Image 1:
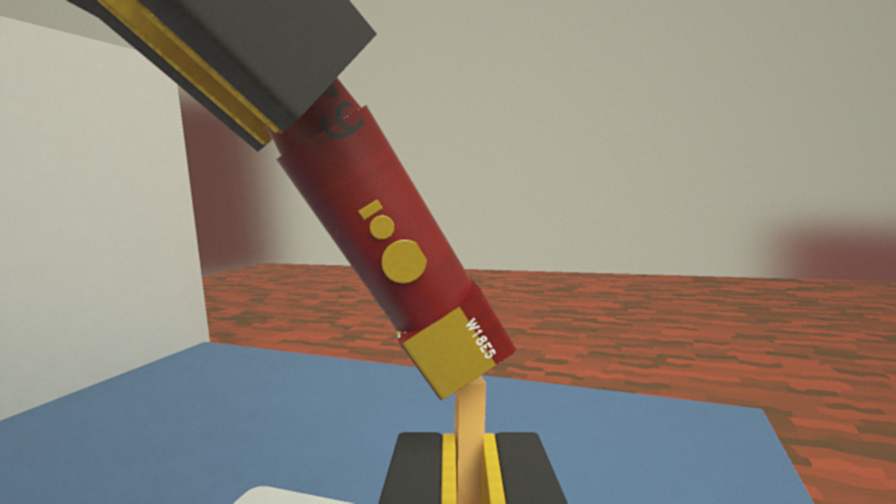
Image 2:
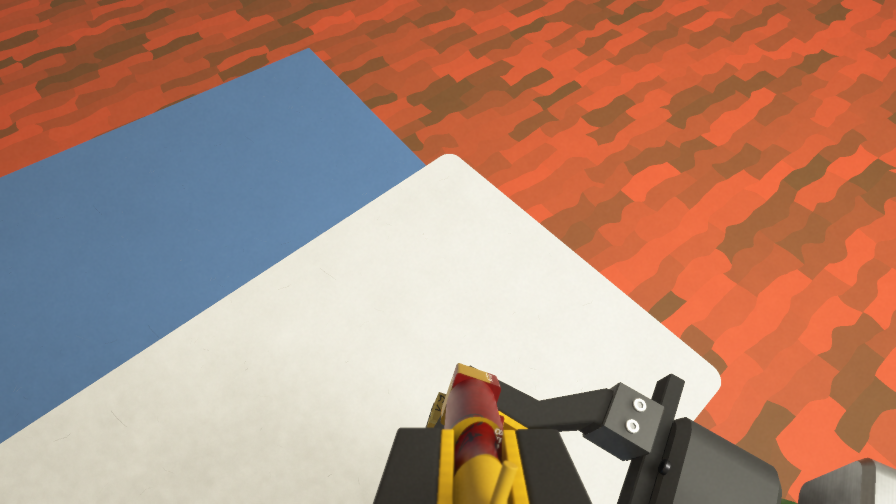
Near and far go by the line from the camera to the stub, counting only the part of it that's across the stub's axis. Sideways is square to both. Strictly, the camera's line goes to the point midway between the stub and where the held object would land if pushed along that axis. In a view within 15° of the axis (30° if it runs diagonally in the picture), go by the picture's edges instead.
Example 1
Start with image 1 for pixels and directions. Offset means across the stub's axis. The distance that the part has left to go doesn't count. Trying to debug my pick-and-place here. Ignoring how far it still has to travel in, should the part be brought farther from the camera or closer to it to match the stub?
Farther
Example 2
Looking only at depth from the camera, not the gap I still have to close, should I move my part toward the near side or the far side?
Toward the far side.
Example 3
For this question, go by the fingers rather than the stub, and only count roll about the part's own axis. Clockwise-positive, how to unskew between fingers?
-18.4°
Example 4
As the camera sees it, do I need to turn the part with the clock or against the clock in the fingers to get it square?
against
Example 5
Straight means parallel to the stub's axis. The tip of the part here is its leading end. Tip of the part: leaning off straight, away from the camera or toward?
Away
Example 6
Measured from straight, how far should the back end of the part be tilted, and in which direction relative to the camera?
10.9°, away from the camera
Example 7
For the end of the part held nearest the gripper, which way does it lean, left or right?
left
